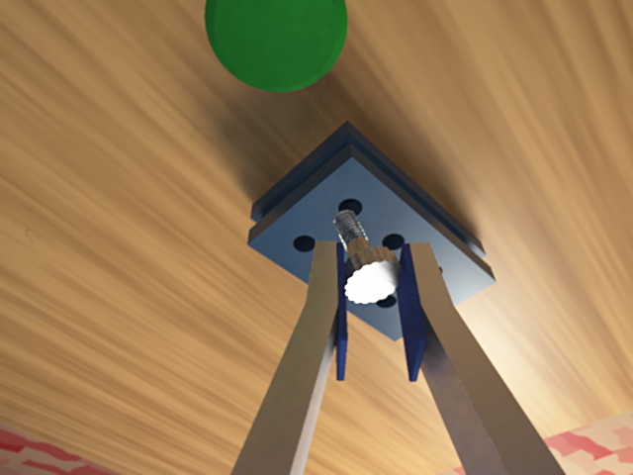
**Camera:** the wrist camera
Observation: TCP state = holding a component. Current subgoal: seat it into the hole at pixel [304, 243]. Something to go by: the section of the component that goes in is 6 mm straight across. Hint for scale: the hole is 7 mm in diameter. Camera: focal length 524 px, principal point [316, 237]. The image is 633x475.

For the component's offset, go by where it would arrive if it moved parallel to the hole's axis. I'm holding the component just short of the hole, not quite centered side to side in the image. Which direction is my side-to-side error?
Rightward.

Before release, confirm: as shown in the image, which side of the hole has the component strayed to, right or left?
Right

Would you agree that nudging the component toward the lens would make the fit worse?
Yes

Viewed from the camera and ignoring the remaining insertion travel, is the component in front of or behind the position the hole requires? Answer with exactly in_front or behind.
in_front

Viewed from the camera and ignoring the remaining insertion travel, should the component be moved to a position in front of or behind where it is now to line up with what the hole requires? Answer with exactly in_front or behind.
behind

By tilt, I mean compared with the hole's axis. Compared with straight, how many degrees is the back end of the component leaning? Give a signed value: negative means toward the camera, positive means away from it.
+4°

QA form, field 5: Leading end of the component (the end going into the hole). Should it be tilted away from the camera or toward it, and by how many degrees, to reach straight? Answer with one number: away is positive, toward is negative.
4°

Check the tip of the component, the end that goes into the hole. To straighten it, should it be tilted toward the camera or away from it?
Away from it

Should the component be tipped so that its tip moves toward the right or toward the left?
Its tip should move toward the right.
